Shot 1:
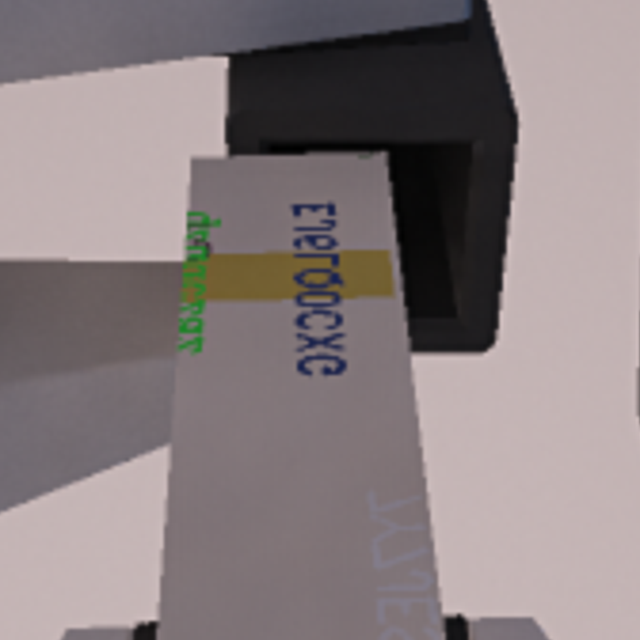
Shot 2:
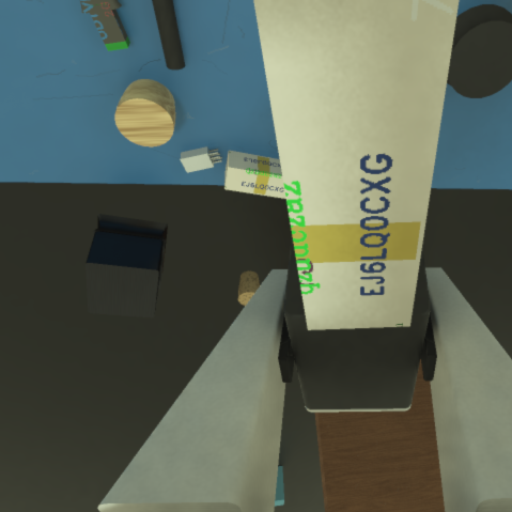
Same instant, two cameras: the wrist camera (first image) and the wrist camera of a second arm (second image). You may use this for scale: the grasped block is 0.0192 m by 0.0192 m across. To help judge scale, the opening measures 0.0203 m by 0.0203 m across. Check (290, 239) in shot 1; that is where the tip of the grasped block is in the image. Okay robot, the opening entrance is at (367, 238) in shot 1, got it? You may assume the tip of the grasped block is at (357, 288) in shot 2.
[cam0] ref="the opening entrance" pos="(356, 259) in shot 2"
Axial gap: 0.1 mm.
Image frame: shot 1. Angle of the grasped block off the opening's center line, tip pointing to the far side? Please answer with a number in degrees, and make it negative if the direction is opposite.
0
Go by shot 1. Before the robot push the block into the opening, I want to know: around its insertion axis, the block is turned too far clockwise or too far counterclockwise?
Too far counterclockwise
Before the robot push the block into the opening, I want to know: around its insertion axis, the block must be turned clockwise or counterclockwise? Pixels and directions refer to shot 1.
Clockwise
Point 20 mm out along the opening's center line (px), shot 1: (377, 342)
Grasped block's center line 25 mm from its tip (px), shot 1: (294, 373)
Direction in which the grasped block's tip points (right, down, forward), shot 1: [-0.01, -0.66, 0.75]
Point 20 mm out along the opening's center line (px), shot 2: (355, 186)
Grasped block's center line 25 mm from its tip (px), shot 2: (356, 194)
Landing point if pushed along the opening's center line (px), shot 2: (357, 289)
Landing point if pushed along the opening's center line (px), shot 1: (290, 238)
